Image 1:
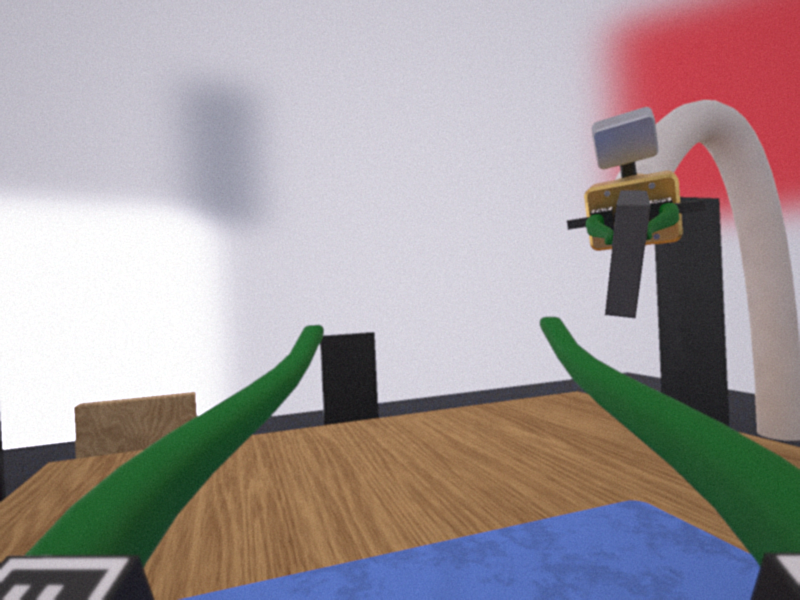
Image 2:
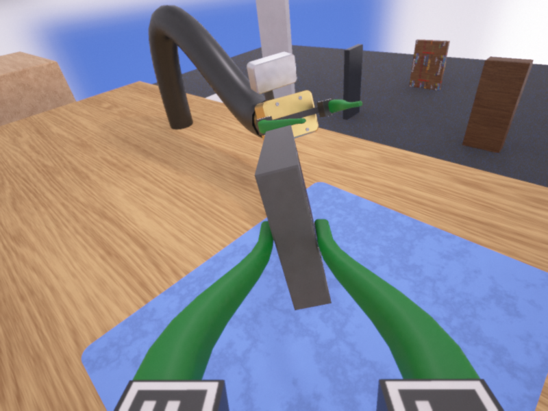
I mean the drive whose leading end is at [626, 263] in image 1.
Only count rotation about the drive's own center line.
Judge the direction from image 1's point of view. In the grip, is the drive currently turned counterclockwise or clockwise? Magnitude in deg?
clockwise, 11°
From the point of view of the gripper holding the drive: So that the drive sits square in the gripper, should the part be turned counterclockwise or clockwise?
clockwise
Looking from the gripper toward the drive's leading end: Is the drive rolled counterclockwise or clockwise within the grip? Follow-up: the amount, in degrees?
counterclockwise, 11°
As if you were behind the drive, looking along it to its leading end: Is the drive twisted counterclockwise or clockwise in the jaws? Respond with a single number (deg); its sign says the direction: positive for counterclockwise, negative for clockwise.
11
